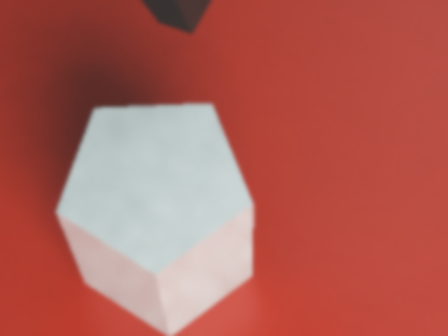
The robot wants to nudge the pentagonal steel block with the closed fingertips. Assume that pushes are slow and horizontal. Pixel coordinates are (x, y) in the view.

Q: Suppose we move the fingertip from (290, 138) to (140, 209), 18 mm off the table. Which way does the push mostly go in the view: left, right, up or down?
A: left

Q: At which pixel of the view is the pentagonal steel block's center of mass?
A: (161, 219)

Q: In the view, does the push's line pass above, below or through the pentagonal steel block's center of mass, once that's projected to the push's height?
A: Above it

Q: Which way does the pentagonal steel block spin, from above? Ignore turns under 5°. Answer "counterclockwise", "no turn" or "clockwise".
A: counterclockwise
